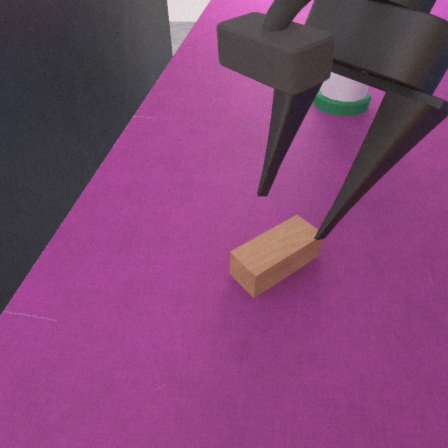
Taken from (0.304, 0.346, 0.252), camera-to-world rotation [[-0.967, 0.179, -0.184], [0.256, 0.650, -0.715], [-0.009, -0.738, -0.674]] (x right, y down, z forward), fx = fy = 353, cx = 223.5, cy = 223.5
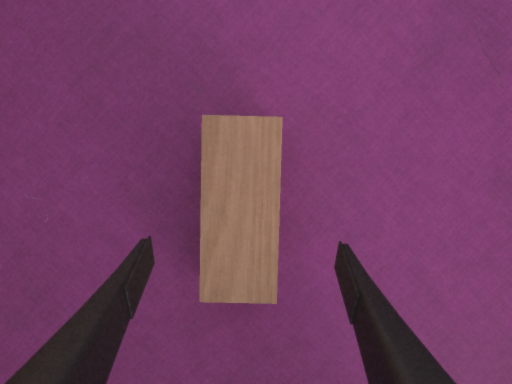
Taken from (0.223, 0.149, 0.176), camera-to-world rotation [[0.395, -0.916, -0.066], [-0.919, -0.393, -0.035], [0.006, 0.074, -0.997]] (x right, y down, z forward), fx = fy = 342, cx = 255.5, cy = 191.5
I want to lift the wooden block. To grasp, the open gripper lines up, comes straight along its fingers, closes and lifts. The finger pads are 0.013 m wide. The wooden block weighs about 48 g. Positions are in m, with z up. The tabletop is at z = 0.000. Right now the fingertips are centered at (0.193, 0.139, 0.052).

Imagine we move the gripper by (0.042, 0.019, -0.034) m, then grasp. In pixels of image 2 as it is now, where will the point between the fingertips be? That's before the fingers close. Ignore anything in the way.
(245, 133)

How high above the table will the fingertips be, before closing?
0.018 m

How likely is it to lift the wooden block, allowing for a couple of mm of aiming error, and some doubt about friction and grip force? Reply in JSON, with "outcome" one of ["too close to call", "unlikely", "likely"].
{"outcome": "likely"}

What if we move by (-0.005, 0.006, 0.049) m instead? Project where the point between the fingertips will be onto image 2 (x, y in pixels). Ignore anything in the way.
(206, 315)

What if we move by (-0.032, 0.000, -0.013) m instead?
(214, 315)
